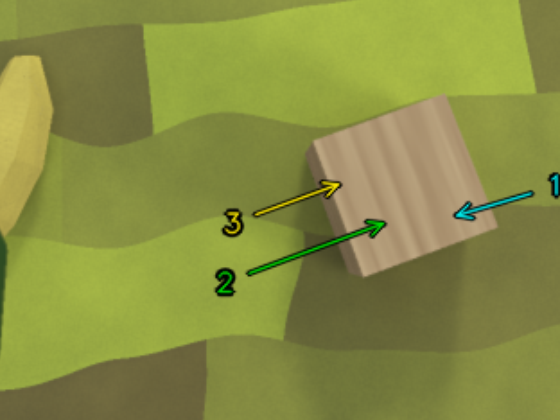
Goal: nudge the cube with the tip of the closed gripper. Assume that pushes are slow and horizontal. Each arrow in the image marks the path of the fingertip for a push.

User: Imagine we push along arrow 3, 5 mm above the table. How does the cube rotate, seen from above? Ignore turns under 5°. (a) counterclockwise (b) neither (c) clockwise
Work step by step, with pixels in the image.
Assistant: The push goes from [255, 214] to [338, 184].
In the image, it goes mostly right.
The center of mass is at [394, 187]. Projected to the push's height, it's at [386, 190].
The push's line passes above the center of mass.
Pushing right, above the center of mass, turns it clockwise.
Answer: c
